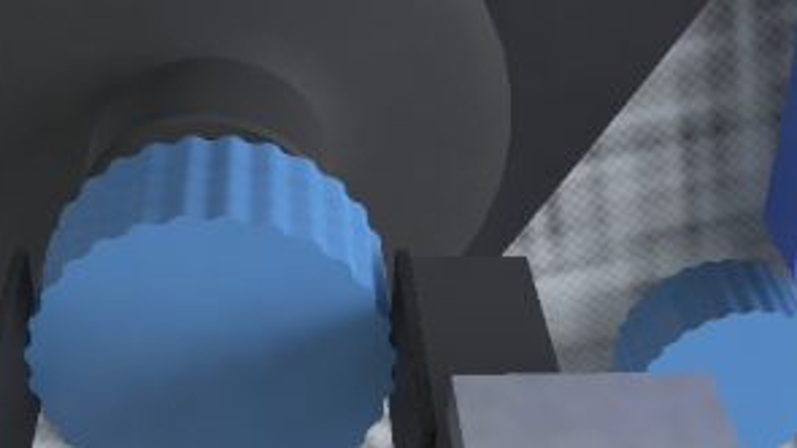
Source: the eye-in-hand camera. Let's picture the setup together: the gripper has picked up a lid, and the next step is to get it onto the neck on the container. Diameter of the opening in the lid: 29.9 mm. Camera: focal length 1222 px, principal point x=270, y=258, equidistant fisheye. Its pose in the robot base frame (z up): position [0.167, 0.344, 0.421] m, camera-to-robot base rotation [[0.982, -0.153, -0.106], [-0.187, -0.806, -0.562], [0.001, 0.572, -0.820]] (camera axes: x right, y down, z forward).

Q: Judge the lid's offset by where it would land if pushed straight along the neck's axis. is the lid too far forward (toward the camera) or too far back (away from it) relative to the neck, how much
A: too far forward, 0.7 mm
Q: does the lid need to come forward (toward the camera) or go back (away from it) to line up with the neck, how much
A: back, 0.7 mm
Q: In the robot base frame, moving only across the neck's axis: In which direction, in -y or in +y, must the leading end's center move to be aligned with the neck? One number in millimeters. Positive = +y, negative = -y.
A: -0.3
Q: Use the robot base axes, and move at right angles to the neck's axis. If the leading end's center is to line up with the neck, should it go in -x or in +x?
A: -x
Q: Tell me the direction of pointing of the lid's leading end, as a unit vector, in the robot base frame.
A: [0.00, 0.00, -1.00]
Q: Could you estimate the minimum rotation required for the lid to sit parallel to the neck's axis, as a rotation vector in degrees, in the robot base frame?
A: [0, 0, 0]
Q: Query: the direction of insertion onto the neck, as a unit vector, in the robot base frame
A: [0.00, 0.00, -1.00]
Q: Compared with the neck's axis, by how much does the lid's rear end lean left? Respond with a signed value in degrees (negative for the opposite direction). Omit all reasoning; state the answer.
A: 0
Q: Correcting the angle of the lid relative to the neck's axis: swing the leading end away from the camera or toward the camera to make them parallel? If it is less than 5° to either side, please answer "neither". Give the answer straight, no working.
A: neither
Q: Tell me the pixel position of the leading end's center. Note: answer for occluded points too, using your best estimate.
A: x=215, y=284
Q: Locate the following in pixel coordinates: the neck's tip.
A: x=204, y=233
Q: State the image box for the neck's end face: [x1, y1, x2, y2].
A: [79, 122, 330, 331]
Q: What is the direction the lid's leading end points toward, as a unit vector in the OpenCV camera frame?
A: [0.00, -0.57, 0.82]
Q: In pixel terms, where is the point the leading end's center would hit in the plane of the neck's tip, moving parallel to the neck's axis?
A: x=218, y=228
